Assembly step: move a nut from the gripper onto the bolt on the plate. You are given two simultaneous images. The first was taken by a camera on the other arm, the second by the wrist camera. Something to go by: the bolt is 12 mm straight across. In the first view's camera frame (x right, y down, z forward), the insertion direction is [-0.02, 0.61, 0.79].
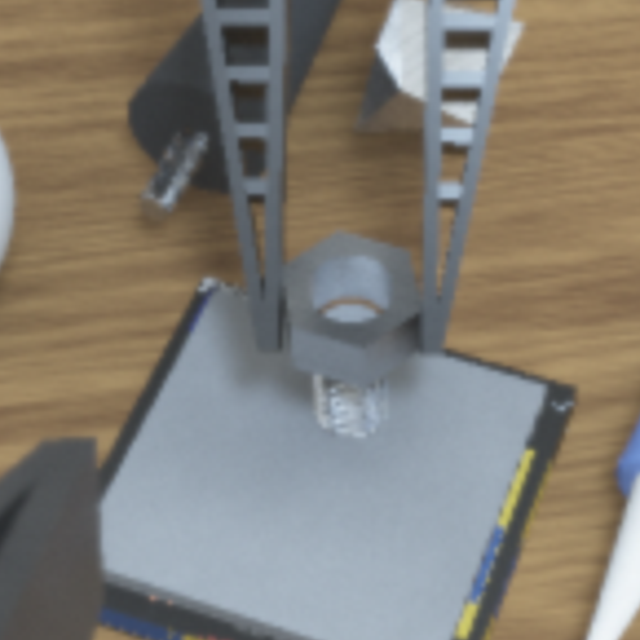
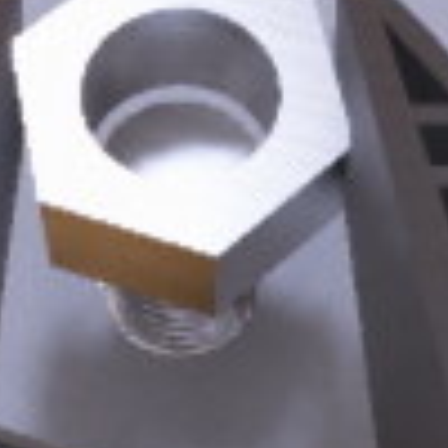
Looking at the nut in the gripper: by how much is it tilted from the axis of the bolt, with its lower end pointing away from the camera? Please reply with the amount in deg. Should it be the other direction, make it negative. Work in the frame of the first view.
0.0
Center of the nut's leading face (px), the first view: [350, 330]
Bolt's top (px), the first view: [350, 332]
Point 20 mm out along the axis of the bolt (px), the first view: [350, 248]
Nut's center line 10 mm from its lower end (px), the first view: [350, 288]
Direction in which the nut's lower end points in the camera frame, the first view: [-0.02, 0.61, 0.79]
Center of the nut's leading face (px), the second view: [179, 167]
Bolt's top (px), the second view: [180, 173]
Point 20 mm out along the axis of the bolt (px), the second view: [180, 16]
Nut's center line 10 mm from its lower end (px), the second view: [179, 94]
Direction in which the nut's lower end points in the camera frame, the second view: [0.00, 0.59, 0.80]
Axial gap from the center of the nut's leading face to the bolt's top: 0.7 mm
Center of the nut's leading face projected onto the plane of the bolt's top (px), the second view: [179, 172]
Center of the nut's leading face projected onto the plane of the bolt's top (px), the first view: [350, 333]
